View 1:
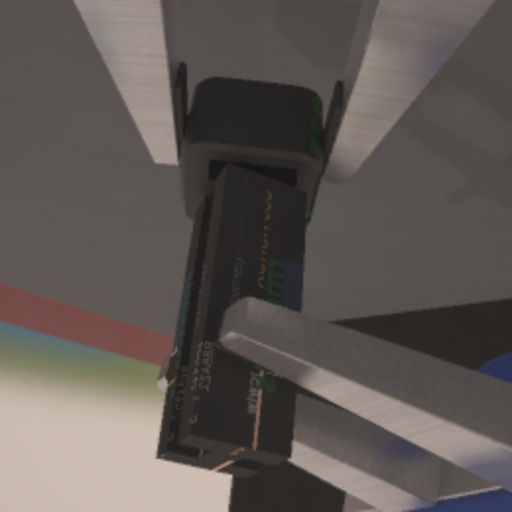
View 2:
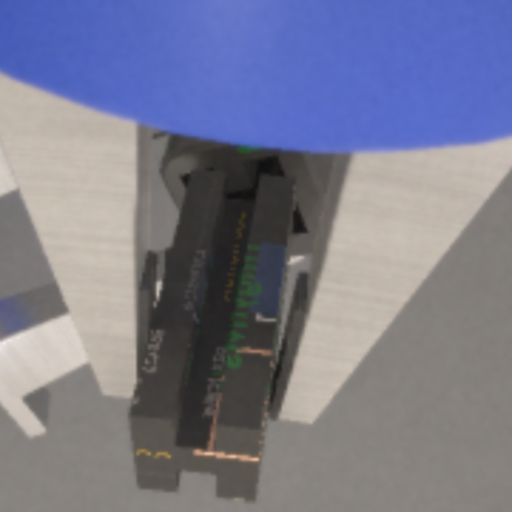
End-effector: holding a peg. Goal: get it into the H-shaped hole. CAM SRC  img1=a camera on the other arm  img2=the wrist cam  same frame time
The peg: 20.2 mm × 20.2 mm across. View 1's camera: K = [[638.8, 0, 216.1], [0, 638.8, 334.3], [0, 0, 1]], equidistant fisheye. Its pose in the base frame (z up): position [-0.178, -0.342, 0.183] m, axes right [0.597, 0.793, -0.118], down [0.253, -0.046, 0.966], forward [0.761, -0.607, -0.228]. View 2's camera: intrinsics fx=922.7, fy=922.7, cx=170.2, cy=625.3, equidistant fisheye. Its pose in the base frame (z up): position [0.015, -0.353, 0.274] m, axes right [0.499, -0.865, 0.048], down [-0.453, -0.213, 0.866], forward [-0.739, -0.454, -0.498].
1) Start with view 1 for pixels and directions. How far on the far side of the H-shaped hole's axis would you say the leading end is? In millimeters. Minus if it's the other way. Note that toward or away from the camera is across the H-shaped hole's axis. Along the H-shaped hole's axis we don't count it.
-0.1
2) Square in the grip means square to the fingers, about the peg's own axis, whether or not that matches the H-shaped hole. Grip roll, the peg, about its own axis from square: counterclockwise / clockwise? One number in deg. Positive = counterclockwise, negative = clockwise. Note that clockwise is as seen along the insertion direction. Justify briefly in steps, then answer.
Across its leading end, its midline runs from (211, 187) to (287, 215)
Square in the fingers, that would run from (212, 185) to (285, 217)
So it's rolled about 5° counterclockwise
=> 5
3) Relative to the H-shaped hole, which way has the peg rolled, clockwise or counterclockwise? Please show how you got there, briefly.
Across its leading end, its midline runs from (211, 187) to (287, 215)
Matched to the H-shaped hole, that would run from (207, 196) to (291, 206)
So it's rolled about 21° clockwise
=> clockwise
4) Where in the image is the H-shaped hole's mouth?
(250, 192)
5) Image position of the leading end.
(249, 201)
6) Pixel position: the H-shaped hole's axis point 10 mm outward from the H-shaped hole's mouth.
(247, 225)
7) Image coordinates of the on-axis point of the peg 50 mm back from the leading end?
(227, 396)
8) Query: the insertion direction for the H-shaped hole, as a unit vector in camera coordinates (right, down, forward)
[0.11, -0.89, 0.45]
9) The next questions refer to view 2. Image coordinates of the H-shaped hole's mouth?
(244, 203)
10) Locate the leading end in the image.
(242, 212)
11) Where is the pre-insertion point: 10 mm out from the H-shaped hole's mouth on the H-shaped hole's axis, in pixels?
(238, 234)
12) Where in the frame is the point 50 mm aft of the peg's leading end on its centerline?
(207, 398)
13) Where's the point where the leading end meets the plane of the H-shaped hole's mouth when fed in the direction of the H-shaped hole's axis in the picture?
(244, 203)
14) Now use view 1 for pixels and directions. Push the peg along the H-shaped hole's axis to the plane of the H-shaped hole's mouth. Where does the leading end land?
(250, 192)
